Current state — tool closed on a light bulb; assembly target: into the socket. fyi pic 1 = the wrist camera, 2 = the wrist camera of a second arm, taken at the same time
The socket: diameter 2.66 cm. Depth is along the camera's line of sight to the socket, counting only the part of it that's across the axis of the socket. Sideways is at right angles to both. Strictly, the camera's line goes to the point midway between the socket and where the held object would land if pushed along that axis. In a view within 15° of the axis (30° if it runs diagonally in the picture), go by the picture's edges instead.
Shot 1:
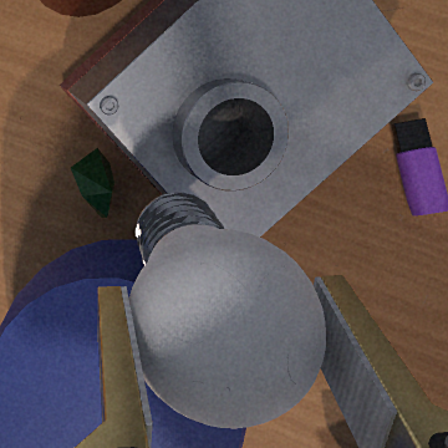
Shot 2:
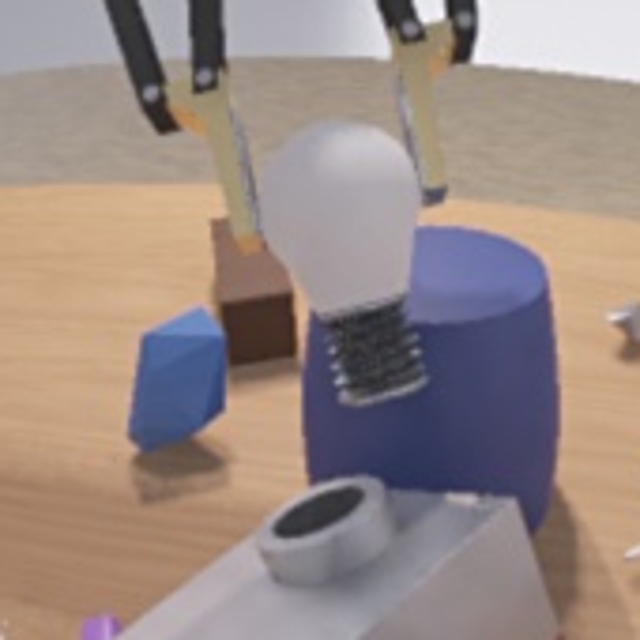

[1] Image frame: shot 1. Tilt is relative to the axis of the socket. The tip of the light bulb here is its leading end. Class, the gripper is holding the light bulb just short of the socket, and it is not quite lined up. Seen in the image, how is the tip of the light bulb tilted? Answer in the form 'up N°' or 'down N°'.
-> up 5.8°
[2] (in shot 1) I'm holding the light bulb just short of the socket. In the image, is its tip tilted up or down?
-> Up
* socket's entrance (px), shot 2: (318, 511)
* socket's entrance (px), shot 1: (236, 137)
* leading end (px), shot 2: (384, 391)
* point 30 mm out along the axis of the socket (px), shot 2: (274, 408)
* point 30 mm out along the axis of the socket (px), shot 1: (277, 156)
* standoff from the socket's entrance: 17.2 mm
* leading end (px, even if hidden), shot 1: (175, 228)
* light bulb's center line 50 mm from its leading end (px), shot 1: (217, 314)
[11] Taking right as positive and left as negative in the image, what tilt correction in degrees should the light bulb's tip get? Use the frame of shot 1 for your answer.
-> -5.6°
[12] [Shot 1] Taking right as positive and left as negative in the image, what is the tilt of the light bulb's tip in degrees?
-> 5.6°
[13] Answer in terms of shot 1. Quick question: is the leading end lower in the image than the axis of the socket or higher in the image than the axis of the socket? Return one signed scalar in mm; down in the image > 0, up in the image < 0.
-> 25.4
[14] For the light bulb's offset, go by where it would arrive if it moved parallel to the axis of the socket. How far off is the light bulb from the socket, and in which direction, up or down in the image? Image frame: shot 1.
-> 25.4 mm down
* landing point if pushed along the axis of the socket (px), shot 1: (159, 212)
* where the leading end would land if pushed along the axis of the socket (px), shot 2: (404, 446)
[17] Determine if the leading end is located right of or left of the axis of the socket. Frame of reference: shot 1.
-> left
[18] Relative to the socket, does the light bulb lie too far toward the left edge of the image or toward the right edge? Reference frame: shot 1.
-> It lies too far toward the left edge.
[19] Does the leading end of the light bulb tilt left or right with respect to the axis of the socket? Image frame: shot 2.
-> left
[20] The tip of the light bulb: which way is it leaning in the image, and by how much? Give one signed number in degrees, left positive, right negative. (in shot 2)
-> 6.3°
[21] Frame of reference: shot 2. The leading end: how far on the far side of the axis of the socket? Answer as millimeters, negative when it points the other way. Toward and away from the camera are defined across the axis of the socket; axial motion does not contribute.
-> 21.9
